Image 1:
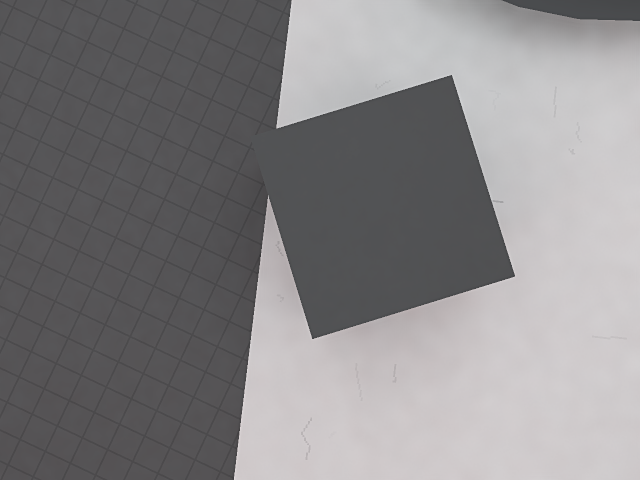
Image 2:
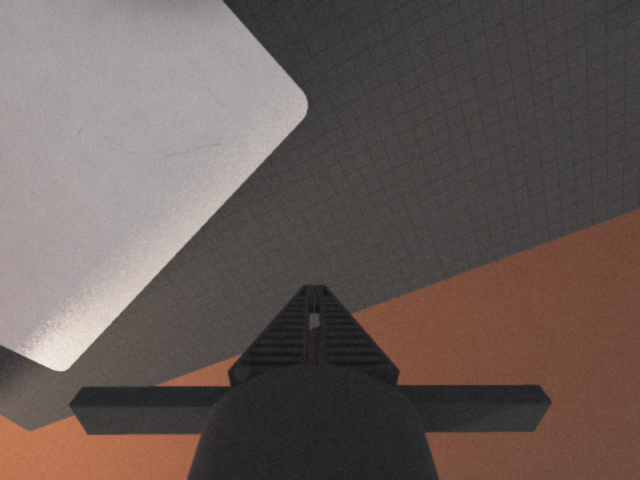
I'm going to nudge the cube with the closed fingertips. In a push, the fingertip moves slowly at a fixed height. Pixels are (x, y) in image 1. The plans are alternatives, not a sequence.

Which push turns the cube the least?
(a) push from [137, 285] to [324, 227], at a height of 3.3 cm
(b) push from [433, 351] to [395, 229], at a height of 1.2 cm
(a)

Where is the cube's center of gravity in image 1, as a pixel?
[374, 212]

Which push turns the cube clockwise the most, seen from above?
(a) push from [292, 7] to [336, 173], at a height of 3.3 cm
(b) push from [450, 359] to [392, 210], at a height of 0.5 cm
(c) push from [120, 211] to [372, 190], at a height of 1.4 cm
(c)
